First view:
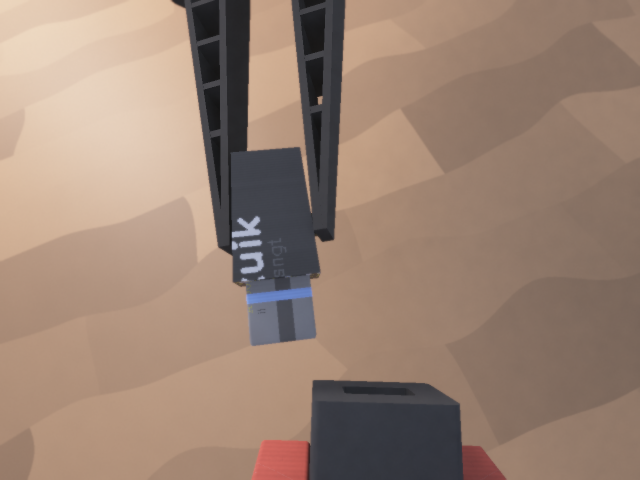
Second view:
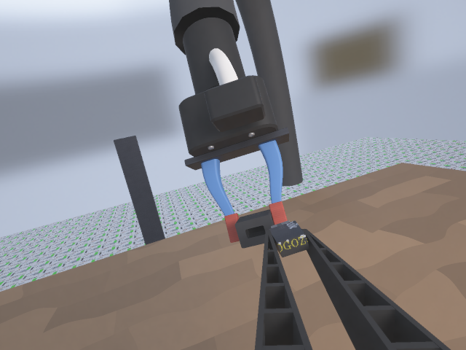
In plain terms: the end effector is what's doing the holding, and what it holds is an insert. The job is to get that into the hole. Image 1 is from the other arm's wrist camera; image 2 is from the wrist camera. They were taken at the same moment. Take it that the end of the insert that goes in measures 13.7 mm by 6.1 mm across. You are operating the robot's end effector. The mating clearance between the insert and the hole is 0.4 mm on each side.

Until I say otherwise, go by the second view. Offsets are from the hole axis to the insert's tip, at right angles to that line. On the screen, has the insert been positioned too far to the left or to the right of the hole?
It has been positioned too far to the right.

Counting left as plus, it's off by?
-18.8 mm

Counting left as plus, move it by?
18.8 mm

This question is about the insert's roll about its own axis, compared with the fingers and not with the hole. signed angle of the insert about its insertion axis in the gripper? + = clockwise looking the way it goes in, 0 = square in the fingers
-16°

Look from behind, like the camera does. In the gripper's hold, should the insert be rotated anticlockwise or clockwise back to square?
It should be rotated clockwise by 16 degrees.

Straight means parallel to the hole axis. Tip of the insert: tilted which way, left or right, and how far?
9° to the left

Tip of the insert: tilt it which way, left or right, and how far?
9° to the right

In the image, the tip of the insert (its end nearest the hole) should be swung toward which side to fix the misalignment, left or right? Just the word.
right

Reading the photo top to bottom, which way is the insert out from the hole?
Toward the top
